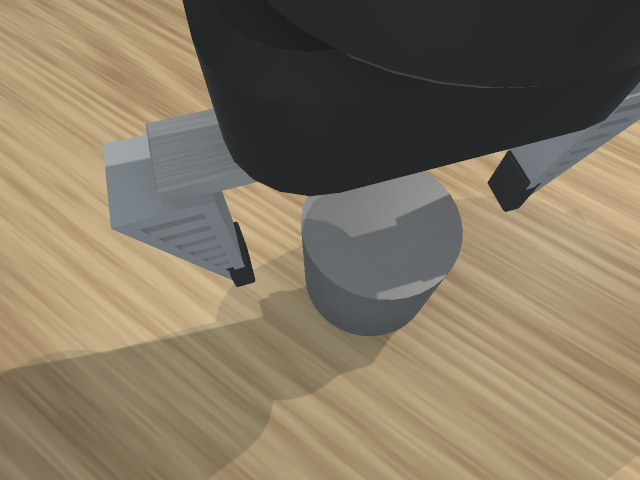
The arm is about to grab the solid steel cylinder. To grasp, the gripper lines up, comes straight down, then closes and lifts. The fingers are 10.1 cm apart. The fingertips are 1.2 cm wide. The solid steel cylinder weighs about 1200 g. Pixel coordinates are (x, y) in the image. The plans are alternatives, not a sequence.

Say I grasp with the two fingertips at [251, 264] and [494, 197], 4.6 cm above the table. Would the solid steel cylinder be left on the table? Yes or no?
No

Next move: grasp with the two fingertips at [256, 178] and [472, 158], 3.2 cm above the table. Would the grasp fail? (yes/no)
yes

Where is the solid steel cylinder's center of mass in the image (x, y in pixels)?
[373, 252]

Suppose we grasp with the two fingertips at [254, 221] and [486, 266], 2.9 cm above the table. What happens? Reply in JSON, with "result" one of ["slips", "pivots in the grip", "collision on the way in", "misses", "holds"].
{"result": "holds"}

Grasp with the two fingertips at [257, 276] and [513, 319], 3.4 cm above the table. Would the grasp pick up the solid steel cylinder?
No.

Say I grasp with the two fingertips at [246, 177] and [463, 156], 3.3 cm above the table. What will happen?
The fingers miss it, and close on air.

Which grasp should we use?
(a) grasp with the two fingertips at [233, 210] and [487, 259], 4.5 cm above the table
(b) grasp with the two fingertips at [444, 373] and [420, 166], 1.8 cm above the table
(a)

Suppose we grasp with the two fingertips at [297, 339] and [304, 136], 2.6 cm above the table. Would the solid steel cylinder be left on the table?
Yes.

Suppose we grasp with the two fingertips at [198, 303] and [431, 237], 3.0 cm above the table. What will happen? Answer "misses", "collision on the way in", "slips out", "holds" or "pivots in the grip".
collision on the way in

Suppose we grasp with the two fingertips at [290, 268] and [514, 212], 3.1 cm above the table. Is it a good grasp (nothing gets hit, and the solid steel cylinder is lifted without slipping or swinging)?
Yes.

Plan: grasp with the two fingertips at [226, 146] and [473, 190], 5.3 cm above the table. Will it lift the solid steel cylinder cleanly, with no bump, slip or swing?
No
